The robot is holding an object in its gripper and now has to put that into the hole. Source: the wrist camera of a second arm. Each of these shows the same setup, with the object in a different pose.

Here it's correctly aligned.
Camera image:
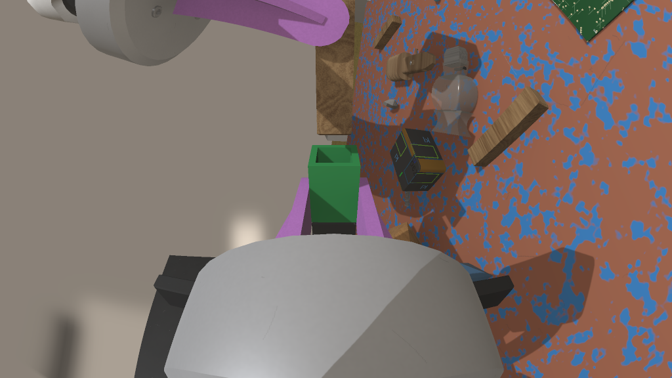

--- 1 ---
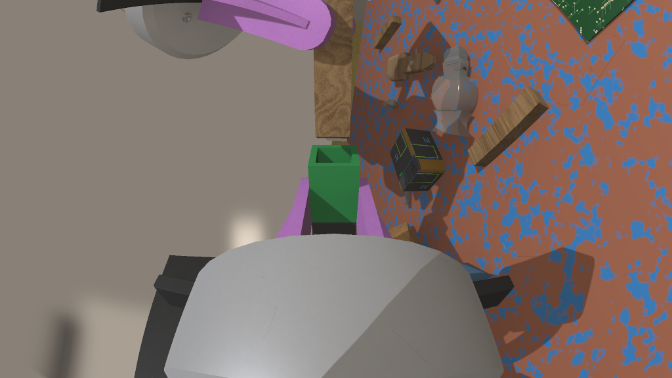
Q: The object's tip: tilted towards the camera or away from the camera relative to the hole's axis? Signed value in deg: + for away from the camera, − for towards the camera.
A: 0
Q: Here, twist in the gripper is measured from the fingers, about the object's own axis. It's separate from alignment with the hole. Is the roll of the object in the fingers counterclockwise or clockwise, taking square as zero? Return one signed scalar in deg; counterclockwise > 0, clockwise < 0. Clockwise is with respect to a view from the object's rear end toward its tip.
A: 22
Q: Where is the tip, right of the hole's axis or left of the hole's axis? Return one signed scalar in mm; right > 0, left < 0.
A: -0.7
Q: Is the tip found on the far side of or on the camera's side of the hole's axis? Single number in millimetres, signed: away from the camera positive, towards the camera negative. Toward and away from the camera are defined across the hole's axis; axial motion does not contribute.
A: -0.2
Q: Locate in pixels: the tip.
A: (332, 133)
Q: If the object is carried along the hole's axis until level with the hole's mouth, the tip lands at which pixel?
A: (332, 154)

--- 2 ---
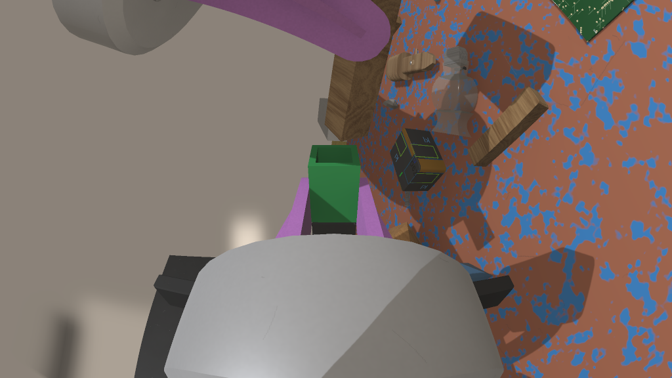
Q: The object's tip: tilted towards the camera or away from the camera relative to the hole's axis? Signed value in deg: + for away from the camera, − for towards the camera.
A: 12
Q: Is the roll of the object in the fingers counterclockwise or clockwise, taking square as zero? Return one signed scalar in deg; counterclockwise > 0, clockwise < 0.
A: 25
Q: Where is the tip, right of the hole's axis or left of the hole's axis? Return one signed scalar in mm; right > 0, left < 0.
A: 5.0
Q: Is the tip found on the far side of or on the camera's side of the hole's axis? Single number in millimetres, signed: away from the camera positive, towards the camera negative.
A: 2.3
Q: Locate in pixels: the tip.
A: (345, 131)
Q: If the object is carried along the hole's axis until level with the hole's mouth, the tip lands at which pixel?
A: (345, 152)

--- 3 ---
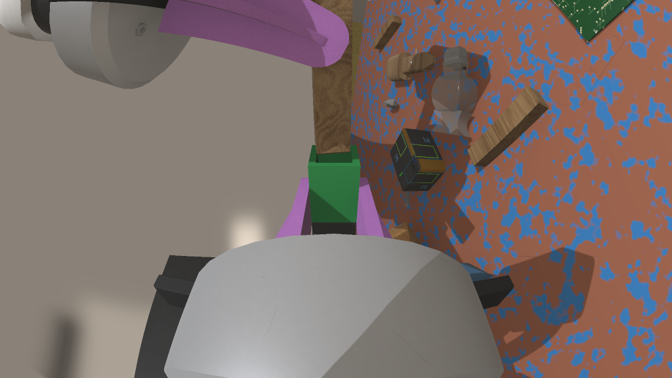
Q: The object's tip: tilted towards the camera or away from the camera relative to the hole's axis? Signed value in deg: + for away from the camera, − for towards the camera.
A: 1
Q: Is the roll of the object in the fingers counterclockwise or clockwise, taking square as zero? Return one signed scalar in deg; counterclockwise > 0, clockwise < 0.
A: 0
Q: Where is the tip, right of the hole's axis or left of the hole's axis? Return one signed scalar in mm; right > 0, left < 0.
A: -1.2
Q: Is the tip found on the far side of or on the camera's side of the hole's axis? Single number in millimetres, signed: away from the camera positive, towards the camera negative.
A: -1.8
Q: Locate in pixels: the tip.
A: (331, 147)
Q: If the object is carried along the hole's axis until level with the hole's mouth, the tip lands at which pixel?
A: (331, 156)

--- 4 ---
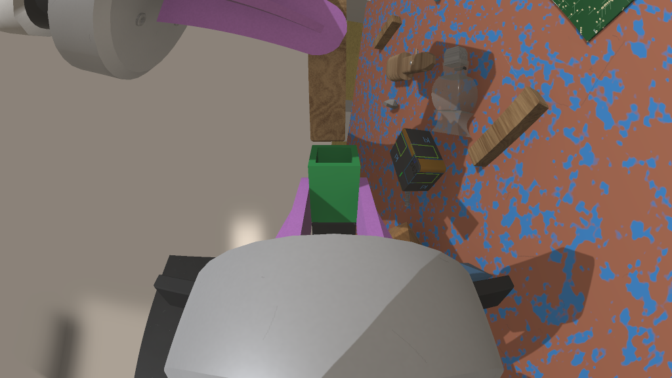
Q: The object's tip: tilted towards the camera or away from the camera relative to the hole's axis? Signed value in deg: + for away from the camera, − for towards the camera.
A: -3
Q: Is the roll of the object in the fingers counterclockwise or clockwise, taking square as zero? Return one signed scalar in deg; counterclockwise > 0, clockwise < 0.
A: -10
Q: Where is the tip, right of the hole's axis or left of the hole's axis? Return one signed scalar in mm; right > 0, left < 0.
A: -2.7
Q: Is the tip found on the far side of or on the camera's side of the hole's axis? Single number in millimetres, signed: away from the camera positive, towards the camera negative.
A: -1.1
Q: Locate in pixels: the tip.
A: (328, 136)
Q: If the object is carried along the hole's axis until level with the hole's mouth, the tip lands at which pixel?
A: (328, 155)

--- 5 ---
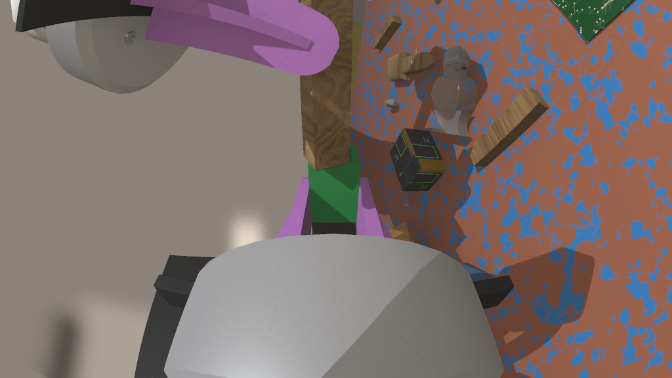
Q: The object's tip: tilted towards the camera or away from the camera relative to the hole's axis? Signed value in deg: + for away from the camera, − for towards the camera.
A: 0
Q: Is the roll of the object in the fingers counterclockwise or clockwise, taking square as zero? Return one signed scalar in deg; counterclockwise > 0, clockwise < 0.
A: 24
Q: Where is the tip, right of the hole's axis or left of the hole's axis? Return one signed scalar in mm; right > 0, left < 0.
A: -3.8
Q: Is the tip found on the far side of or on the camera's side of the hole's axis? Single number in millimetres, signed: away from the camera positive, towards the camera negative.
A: -12.3
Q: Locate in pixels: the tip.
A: (325, 161)
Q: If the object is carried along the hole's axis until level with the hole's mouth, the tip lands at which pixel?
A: (325, 167)

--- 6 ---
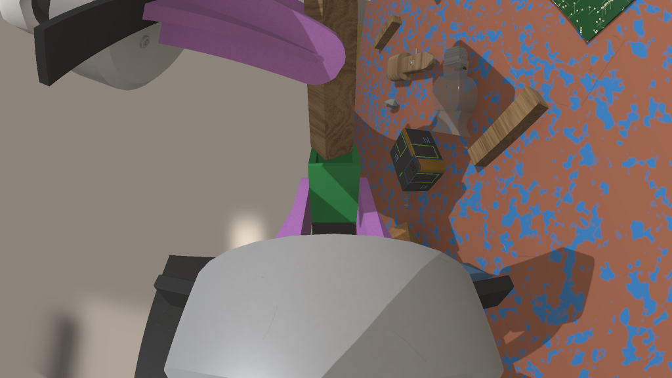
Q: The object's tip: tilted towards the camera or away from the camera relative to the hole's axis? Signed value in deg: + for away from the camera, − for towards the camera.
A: 7
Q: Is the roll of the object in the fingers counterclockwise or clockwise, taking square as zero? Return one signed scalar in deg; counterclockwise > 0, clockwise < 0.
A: 32
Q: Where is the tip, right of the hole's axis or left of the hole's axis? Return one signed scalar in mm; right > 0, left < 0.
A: -1.3
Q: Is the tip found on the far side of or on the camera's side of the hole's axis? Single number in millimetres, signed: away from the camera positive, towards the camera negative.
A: 1.4
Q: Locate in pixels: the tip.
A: (331, 150)
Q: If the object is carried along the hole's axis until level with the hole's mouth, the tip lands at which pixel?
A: (331, 153)

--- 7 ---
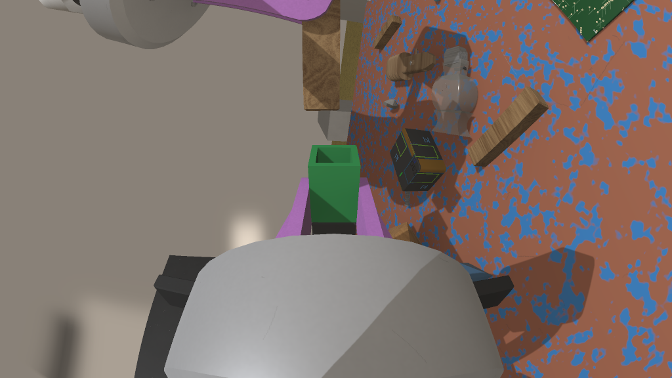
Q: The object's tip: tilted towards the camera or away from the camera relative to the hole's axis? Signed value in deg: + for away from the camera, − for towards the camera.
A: -3
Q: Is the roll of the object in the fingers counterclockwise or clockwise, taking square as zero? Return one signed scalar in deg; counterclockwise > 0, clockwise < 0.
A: 1
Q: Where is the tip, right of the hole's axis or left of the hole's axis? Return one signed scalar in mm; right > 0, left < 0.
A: -5.0
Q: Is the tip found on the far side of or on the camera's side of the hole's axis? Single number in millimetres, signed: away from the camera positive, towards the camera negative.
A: 0.6
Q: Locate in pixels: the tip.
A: (322, 107)
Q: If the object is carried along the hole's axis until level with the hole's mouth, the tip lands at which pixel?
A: (323, 154)
